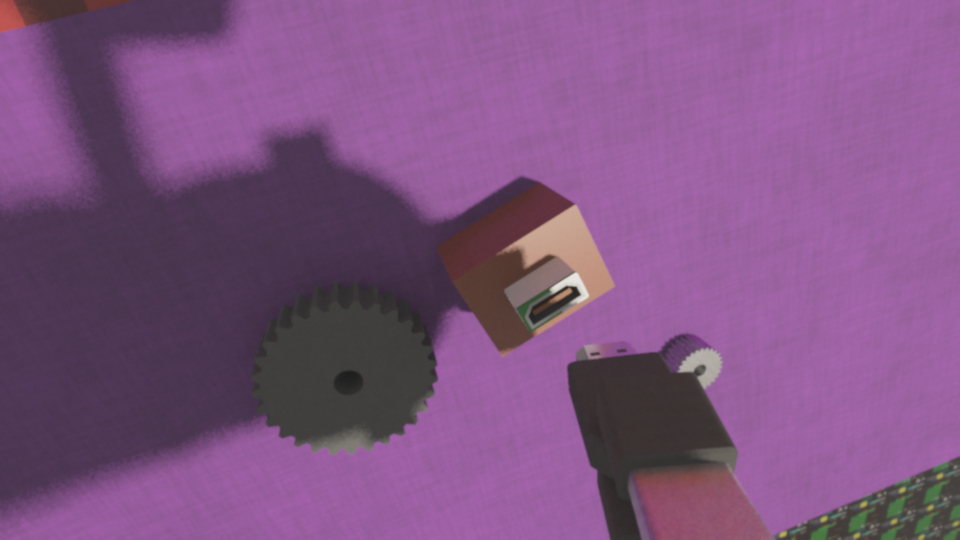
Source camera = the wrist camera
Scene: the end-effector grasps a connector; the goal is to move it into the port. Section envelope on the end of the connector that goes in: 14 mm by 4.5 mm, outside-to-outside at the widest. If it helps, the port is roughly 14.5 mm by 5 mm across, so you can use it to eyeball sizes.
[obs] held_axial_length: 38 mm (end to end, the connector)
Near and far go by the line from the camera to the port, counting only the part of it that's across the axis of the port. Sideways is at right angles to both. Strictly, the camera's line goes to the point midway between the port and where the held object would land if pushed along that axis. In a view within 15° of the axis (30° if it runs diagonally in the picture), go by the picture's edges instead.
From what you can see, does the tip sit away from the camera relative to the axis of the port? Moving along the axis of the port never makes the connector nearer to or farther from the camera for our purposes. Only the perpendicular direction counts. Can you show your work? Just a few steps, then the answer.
Tip at [604, 350], port at [553, 303]
Gap along the axis ≈ 11.9 mm
Pushed straight in, it lands at [583, 327]
Its miss has a component of 38.0 px away from the camera
Scale that way ≈ 3.18 px/mm
Offset = 38.0 / 3.18 = 11.9 mm
=> yes
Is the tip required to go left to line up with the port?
yes
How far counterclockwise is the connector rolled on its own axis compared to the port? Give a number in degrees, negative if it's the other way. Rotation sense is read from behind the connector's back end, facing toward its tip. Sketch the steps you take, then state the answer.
Across its tip, its midline runs from [575, 354] to [633, 347]
Matched to the port, that would run from [578, 362] to [631, 338]
So it's rolled about 22° clockwise
=> -22
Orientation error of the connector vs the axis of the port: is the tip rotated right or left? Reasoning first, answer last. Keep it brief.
Tip at [604, 350]
10 mm back along its center line: [615, 374]
If it were straight, that would be at [624, 373]
The difference has a component of 8.1 px left
At about 4.49 px/mm, that's 8.1 / 4.49 = 1.8 mm
Its back end leans asin(1.8 / 10) = 10° that way, so its tip points right
=> right
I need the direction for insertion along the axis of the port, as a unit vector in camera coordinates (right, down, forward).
[-0.23, -0.37, 0.90]
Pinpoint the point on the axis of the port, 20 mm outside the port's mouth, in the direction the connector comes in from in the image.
[587, 342]
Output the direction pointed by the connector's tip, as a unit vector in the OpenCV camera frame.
[-0.01, -0.39, 0.92]
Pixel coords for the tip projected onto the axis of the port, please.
[572, 325]
